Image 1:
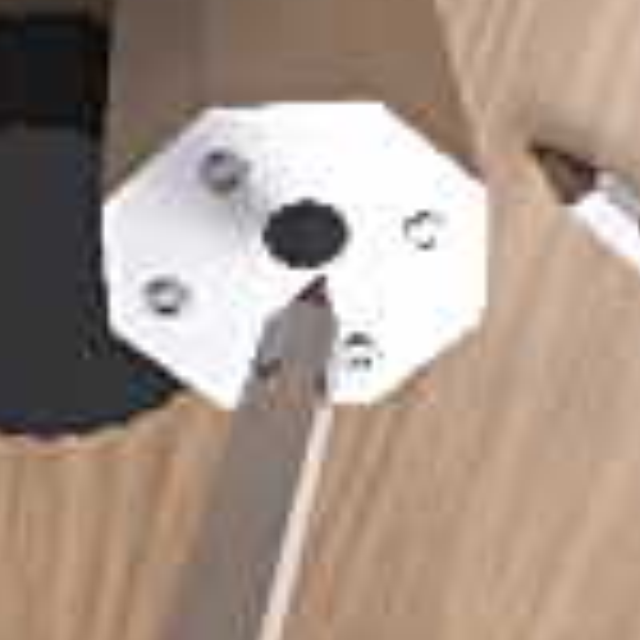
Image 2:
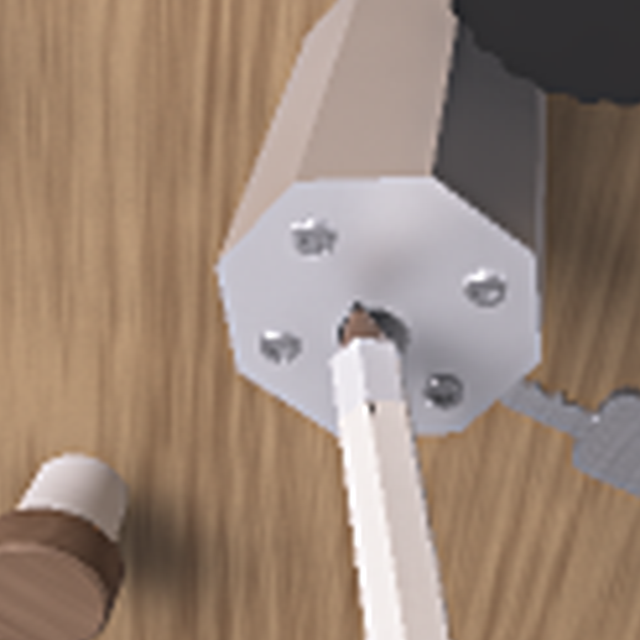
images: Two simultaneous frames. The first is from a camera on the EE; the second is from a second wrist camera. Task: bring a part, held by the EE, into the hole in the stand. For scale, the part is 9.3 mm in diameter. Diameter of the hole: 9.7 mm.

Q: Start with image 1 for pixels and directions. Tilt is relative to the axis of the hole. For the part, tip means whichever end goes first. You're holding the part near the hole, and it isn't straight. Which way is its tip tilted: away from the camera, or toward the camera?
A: away
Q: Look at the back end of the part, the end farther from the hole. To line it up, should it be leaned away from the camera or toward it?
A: Away
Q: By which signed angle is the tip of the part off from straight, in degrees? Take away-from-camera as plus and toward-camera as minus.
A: +8°
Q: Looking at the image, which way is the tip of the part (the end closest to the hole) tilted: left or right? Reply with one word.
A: right
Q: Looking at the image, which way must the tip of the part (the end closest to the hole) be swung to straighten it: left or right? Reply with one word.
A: left
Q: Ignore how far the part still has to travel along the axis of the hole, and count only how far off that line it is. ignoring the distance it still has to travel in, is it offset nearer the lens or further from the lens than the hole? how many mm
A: further from the lens, 6.0 mm
